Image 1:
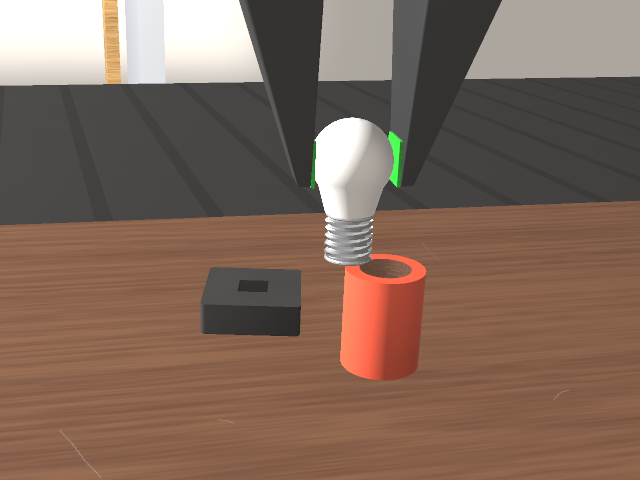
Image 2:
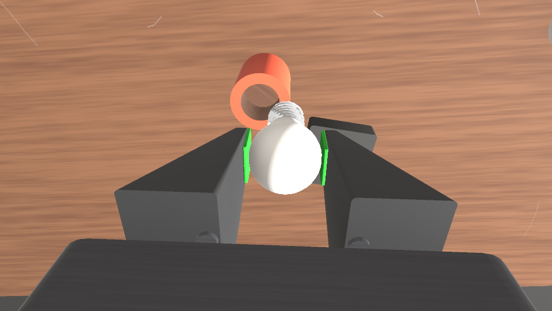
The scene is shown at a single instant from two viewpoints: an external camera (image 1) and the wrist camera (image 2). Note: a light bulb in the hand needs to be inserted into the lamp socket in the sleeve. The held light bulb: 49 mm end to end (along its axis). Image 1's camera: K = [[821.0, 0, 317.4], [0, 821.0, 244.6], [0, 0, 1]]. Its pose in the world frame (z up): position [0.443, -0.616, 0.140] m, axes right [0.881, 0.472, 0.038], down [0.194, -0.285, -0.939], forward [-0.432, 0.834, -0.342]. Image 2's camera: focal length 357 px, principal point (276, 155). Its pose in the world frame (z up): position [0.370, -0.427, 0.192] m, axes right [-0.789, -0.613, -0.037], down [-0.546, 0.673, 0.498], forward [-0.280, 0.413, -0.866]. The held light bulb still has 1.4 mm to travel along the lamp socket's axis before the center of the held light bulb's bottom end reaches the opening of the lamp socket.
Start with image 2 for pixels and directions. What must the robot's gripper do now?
Swing the light bulb's back end 2 degrees closer to the camera, pivoting on its leading end. Move the light bulb 12.9 mm left and 5.0 mm closer to the camera. Then push it straight in.
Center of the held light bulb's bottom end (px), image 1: (347, 258)
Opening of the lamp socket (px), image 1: (385, 268)
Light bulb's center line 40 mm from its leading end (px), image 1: (352, 145)
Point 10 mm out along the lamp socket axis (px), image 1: (387, 241)
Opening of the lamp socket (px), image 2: (260, 102)
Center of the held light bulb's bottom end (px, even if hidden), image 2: (286, 117)
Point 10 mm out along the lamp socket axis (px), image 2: (258, 111)
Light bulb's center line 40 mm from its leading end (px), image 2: (284, 164)
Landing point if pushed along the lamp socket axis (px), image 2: (286, 115)
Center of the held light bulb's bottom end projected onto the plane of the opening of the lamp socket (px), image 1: (347, 262)
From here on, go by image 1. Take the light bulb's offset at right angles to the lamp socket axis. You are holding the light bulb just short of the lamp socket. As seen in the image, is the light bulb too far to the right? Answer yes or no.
No
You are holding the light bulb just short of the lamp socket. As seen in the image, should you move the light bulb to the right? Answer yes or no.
Yes
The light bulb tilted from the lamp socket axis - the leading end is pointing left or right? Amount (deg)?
0 degrees
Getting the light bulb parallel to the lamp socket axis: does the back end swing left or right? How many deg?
0 degrees
